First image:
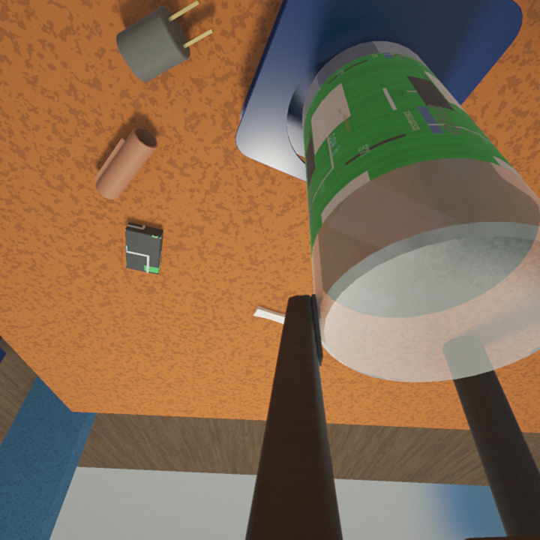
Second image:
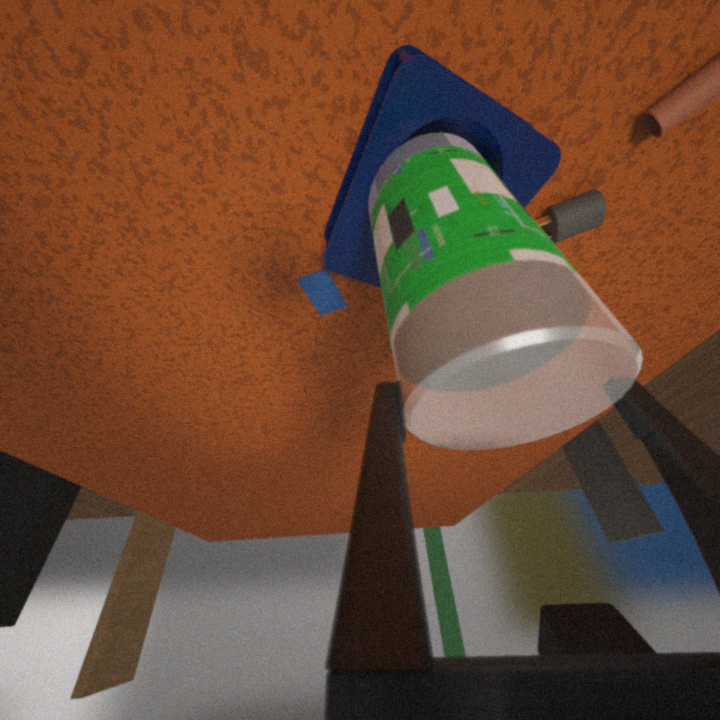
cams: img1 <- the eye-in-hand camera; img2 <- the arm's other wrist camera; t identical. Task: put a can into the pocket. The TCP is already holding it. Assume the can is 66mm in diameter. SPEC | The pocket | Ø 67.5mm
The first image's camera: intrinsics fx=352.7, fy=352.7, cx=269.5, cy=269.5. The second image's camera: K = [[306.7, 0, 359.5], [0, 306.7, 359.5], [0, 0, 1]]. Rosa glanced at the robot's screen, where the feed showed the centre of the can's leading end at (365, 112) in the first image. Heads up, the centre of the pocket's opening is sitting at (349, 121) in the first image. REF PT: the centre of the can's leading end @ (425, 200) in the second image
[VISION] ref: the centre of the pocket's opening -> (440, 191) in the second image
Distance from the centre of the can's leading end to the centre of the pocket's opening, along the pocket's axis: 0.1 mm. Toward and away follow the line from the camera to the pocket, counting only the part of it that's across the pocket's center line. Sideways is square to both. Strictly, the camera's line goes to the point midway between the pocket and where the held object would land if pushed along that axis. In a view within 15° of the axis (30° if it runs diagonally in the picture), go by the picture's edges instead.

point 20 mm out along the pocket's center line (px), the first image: (354, 139)
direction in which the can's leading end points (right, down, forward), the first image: [0.04, -0.72, 0.69]
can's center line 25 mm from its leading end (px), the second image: (435, 222)
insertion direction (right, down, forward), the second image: [-0.06, -0.78, 0.62]
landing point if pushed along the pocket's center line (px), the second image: (425, 200)
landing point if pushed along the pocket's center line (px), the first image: (365, 112)

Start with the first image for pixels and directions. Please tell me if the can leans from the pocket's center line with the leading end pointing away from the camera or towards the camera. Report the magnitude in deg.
0°
